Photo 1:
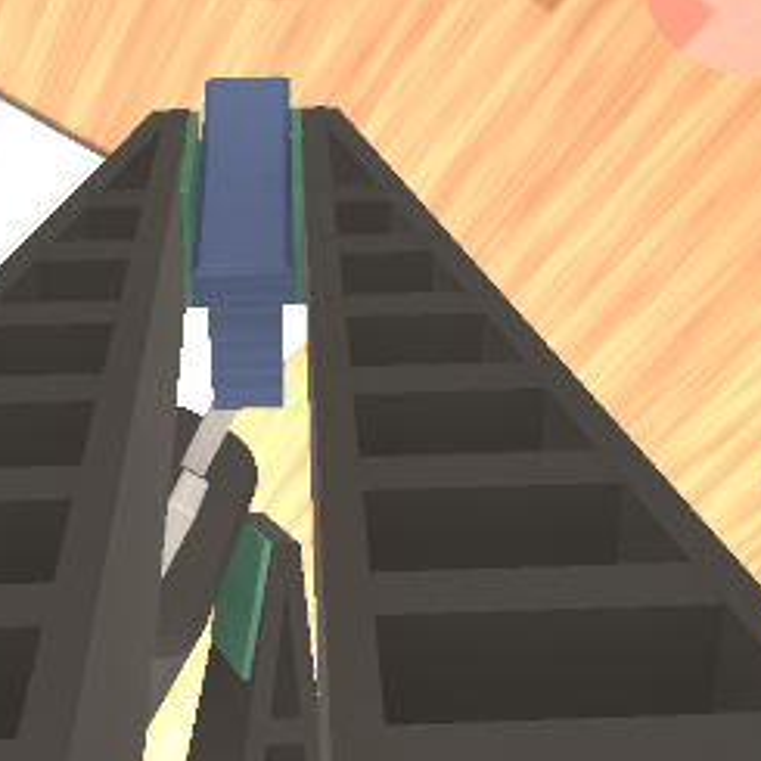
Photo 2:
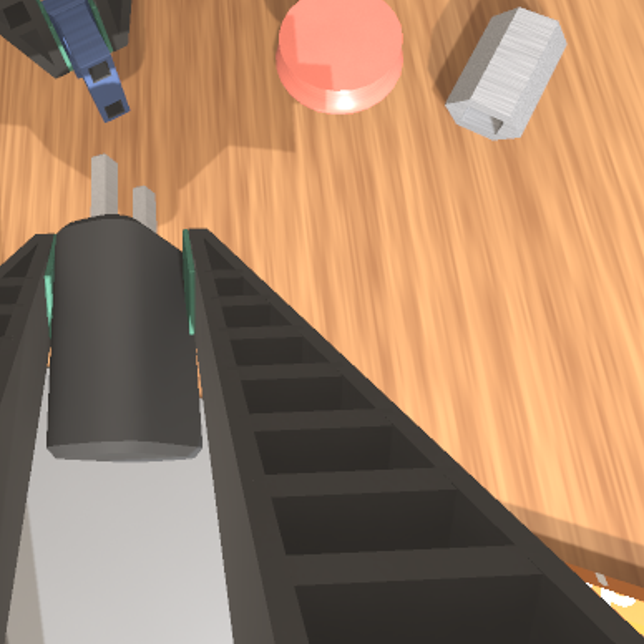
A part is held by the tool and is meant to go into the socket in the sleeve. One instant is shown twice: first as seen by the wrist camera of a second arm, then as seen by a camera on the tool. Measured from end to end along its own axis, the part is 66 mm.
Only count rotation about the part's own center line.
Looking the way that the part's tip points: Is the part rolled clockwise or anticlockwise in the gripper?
Anticlockwise
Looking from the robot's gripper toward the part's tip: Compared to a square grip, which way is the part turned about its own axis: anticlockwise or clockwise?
Anticlockwise
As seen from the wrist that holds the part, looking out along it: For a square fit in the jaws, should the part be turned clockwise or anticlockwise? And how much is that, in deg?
26° clockwise
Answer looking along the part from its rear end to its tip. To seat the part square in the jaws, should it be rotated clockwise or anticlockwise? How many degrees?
26° clockwise
